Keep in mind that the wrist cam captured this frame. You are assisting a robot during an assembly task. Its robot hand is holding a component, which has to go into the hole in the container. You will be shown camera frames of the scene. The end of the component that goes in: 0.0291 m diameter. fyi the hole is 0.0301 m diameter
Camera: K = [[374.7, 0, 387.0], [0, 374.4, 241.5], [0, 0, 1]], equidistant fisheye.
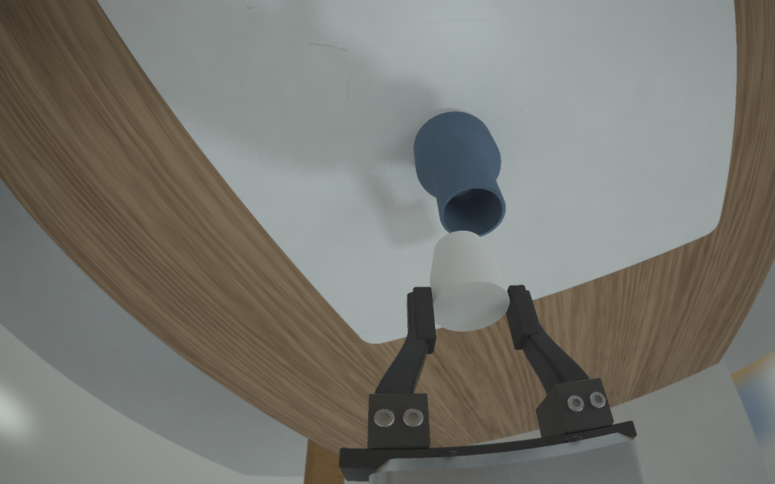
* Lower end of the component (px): (459, 250)
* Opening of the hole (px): (473, 213)
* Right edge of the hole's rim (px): (502, 206)
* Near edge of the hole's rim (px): (467, 189)
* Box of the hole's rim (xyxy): [443, 188, 502, 236]
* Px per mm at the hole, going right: 2.0
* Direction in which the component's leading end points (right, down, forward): [0.00, -0.67, 0.75]
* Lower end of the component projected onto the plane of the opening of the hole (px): (451, 214)
